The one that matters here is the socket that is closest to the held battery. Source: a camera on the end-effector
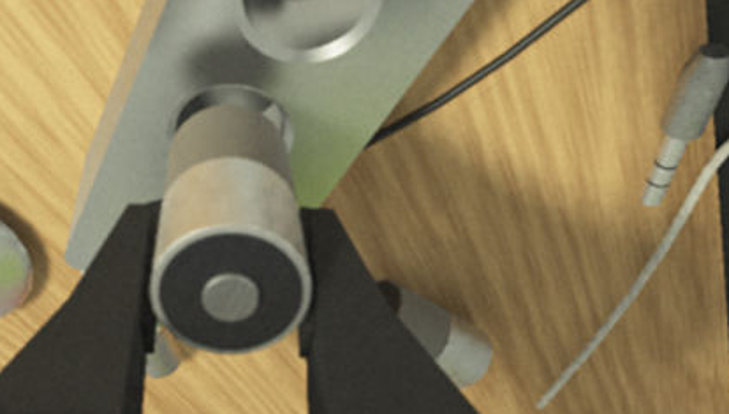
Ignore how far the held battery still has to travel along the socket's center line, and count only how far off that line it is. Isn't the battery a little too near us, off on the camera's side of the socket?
Yes
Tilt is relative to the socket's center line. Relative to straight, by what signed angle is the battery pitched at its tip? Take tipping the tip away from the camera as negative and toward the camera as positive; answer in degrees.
-16°
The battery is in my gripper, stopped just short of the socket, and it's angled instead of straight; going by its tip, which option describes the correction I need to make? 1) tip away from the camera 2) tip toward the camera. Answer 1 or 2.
2
